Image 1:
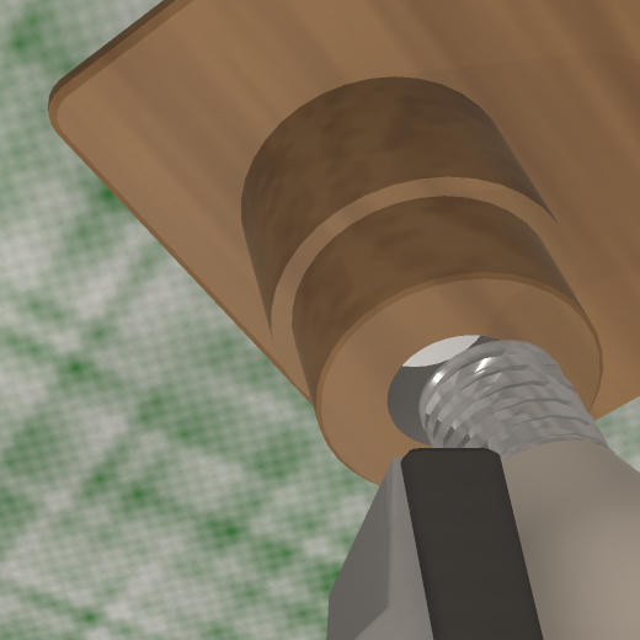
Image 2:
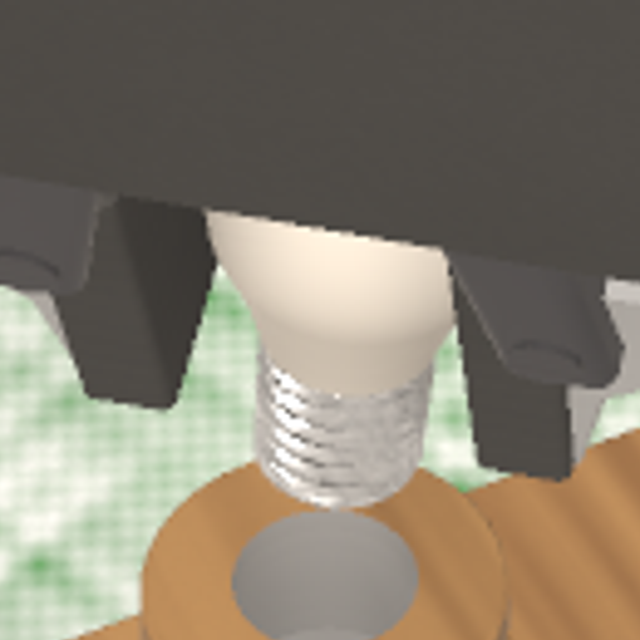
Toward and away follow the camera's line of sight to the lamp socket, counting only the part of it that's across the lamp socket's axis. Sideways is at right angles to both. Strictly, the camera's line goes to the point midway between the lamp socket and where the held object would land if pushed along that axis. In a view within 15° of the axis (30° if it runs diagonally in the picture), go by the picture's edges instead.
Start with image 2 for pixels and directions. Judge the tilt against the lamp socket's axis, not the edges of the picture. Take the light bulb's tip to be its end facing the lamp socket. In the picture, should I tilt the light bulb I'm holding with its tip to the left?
No
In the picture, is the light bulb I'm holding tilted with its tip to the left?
Yes
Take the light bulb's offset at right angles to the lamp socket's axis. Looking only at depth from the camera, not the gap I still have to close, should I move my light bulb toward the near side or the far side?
Toward the near side.
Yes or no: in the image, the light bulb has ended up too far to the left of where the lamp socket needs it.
No
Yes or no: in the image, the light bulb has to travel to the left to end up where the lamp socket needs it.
Yes
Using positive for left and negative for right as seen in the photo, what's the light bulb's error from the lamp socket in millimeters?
-0.9 mm
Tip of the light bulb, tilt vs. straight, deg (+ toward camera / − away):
-4.7°
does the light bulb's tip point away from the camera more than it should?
yes
